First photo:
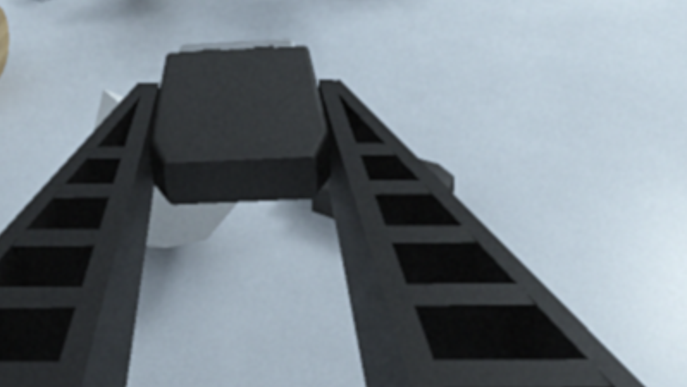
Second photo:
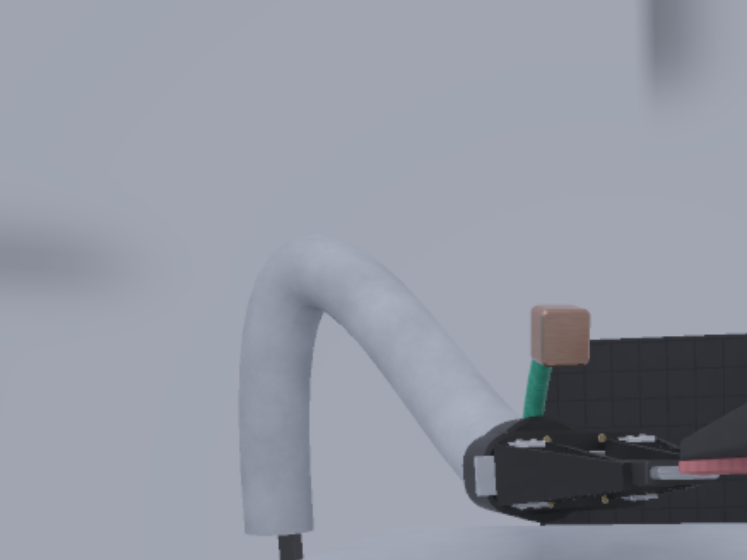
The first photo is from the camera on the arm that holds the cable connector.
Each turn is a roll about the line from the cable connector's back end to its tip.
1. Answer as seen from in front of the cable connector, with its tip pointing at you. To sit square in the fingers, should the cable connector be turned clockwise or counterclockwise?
counterclockwise

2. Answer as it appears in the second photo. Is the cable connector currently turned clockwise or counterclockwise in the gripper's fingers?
clockwise

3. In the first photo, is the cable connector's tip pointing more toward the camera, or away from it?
away

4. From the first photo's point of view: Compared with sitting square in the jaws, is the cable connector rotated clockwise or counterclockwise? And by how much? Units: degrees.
2.2° counterclockwise
